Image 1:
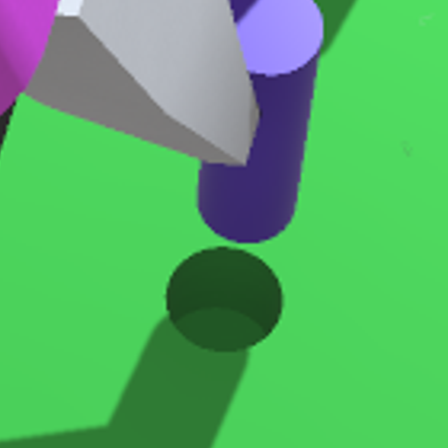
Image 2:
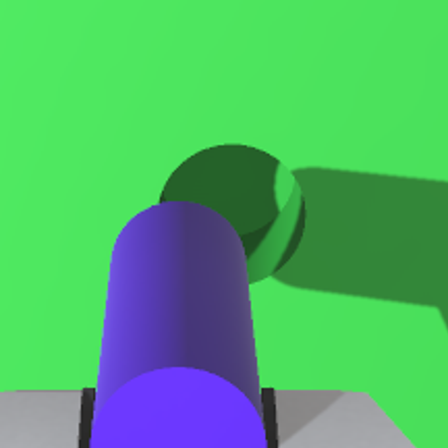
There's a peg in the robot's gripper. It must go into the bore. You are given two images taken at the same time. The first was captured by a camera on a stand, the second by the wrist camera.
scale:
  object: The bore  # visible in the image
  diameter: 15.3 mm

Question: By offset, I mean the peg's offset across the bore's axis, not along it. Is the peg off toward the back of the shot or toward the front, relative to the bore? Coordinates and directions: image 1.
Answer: Toward the back
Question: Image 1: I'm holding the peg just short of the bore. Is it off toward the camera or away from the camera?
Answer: It's off away from the camera.
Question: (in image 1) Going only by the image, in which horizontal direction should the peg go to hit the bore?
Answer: Leftward
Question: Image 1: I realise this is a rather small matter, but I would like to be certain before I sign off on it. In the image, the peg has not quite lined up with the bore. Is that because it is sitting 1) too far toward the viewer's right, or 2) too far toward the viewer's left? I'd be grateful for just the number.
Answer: 1
